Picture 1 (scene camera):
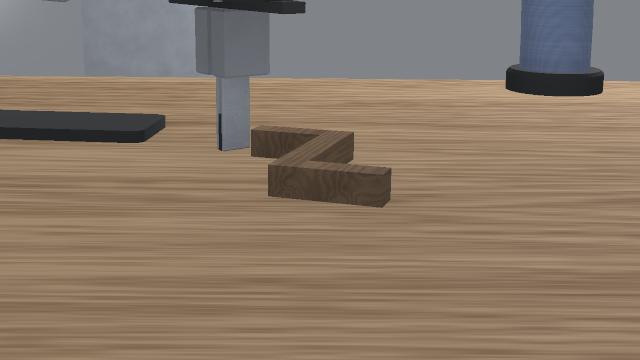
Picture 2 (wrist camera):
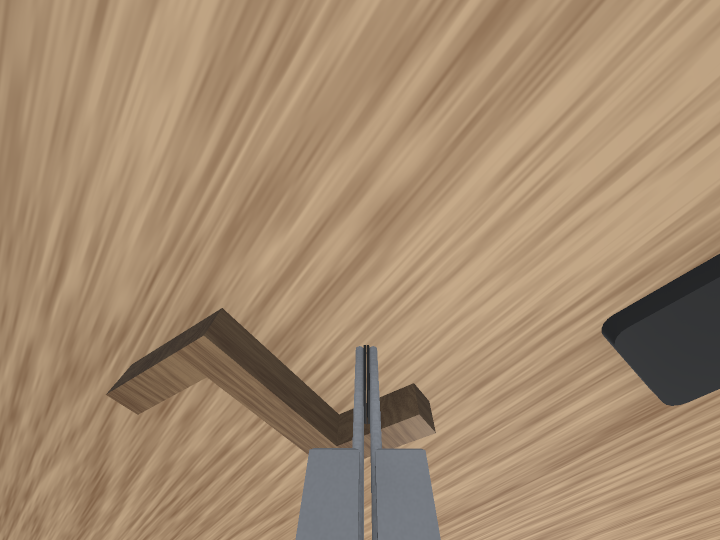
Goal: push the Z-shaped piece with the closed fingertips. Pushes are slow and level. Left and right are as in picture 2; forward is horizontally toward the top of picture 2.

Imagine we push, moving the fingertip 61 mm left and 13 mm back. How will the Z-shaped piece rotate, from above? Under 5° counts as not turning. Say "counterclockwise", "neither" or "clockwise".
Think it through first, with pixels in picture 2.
The push goes from [366, 361] to [227, 382].
In picture 2, it goes mostly left.
The center of mass is at [281, 398]. Projected to the push's height, it's at [279, 405].
The push's line passes above the center of mass.
Pushing left, above the center of mass, turns it counterclockwise.
Answer: counterclockwise

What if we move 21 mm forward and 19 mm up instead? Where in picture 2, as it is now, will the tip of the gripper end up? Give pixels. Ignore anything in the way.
[367, 360]

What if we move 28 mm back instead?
[365, 405]

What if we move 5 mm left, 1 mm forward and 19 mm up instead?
[352, 398]
